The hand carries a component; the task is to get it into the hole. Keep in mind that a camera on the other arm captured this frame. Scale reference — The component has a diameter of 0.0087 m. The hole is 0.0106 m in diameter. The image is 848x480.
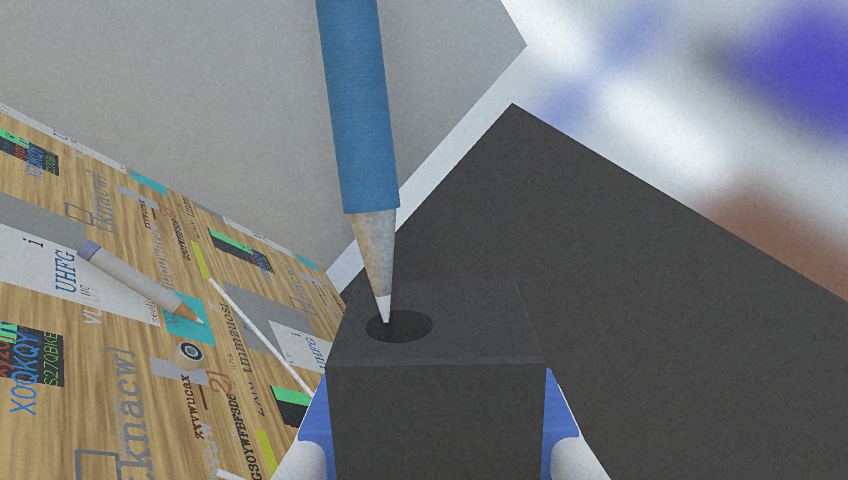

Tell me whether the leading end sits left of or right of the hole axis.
Left
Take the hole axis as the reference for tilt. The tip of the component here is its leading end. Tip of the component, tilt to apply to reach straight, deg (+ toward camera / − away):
-11°
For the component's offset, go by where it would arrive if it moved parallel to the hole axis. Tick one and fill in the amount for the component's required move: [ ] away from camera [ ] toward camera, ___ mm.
Toward camera, 1 mm
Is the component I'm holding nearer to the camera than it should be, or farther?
It's farther than it should be.
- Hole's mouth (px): [399, 325]
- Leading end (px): [386, 321]
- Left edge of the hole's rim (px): [365, 327]
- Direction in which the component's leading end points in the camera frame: [0.11, 0.98, 0.15]
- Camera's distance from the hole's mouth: 7.9 cm
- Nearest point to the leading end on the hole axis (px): [399, 324]
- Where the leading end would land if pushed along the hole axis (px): [386, 323]
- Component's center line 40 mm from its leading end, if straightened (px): [369, 47]
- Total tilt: 11°
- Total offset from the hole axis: 2 mm
